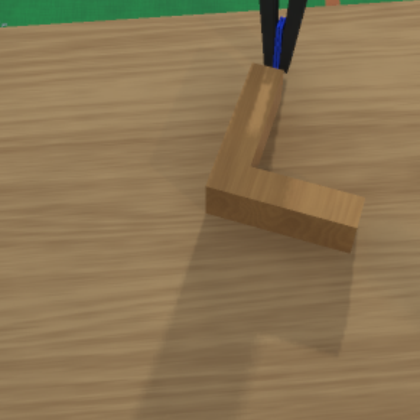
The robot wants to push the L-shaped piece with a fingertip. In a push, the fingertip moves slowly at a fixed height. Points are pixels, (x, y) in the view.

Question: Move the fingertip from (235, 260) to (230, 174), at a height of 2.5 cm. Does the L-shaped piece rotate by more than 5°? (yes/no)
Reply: yes
